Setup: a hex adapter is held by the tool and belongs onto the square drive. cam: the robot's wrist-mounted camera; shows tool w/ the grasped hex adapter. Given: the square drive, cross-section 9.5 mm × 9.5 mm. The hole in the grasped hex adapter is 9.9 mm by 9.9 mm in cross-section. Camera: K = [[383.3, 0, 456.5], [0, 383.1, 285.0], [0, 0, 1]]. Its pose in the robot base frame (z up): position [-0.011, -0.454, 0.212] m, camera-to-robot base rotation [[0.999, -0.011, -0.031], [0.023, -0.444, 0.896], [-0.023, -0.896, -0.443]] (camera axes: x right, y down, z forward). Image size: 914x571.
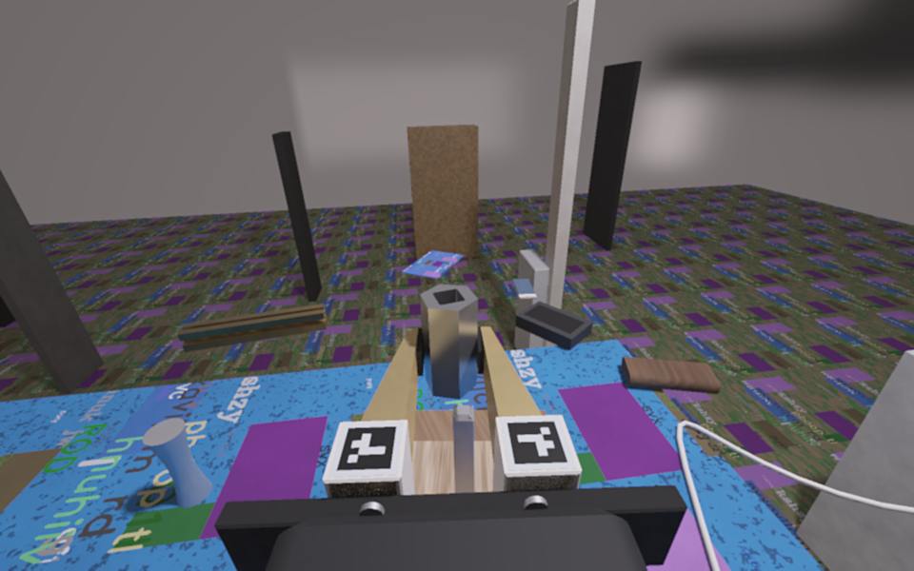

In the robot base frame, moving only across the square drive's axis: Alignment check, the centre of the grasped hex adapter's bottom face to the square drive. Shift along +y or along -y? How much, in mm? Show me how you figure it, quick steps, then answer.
Move right ≈ 5.1 mm, along [1.00, 0.04, 0.00]
Move to the far side ≈ 3.3 mm, along [-0.04, 1.00, 0.00]
y: 5.1 × 0.04 + 3.3 × 1.0 = 3.5 mm
Answer: +y, 3.5 mm
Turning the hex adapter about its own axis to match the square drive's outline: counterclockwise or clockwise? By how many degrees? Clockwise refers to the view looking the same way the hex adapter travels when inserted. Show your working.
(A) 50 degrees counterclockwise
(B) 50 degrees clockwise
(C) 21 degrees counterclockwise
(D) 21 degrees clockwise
Across its lower end, its midline runs from (429, 387) to (471, 377)
Matched to the square drive, that would run from (428, 382) to (473, 382)
So it's rolled about 21° counterclockwise
Answer: D
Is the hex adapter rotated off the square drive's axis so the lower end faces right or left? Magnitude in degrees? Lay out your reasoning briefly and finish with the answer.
Lower end at (450, 382)
30 mm back along its center line: (449, 321)
If it were straight, that would be at (448, 320)
The difference has a component of 0.9 px right
At about 2.62 px/mm, that's 0.9 / 2.62 = 0.3 mm
Its back end leans asin(0.3 / 30) = 1° that way, so its lower end points left
Answer: Left, 1 degree
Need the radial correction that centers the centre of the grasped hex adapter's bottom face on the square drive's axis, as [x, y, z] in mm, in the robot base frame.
[4.9, 3.6, 0.0]
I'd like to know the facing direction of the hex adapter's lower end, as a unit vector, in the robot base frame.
[-0.01, 0.02, -1.00]
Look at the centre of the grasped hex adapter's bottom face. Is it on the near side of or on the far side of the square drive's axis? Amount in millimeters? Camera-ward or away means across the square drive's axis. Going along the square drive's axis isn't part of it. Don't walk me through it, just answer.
Near side, 3.3 mm
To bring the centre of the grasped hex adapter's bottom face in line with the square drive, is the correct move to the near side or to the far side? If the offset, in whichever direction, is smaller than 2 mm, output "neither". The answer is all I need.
Far side
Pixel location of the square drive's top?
(463, 409)
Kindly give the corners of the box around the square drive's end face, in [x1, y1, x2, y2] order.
[454, 403, 472, 416]
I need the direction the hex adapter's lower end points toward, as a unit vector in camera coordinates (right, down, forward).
[0.01, 0.89, 0.46]
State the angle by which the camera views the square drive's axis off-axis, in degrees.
46 degrees
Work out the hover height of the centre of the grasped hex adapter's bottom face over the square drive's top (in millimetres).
18.6 mm
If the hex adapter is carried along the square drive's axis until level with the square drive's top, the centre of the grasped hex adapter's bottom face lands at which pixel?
(452, 415)
